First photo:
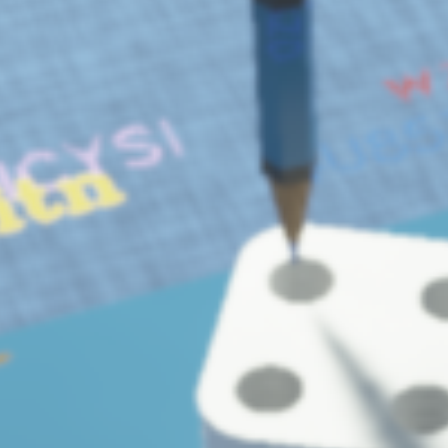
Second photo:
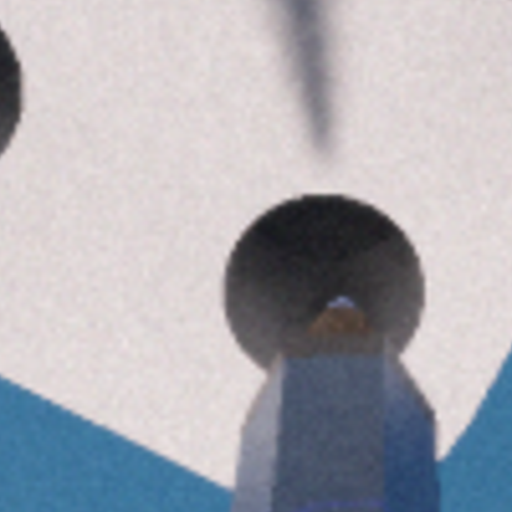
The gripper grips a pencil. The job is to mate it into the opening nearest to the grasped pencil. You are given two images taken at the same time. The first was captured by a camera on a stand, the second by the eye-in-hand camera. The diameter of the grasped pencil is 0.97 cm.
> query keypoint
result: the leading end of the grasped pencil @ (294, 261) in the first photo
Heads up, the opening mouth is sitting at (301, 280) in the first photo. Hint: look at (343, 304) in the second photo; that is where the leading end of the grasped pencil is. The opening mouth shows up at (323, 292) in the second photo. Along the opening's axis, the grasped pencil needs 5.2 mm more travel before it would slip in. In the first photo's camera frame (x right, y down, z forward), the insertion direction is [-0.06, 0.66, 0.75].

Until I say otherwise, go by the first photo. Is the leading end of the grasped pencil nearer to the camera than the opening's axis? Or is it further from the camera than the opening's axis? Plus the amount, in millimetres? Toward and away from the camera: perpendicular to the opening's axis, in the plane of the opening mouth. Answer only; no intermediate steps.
Nearer, 1.0 mm

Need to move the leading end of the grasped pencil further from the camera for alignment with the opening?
Yes

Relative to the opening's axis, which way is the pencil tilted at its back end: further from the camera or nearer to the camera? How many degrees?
Further, 1°

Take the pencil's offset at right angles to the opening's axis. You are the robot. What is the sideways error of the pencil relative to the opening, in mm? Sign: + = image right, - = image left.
-0.9 mm

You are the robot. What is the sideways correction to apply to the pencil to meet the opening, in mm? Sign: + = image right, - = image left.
+0.9 mm
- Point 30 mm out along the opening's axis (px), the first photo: (293, 145)
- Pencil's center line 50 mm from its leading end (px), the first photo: (282, 24)
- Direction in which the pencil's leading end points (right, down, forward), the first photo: [-0.07, 0.67, 0.74]
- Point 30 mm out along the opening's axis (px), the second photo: (320, 449)
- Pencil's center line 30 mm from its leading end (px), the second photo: (336, 473)
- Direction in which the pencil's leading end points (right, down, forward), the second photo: [0.02, -0.34, 0.94]
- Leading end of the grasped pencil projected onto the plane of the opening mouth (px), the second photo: (343, 280)
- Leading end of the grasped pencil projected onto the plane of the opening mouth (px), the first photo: (295, 284)
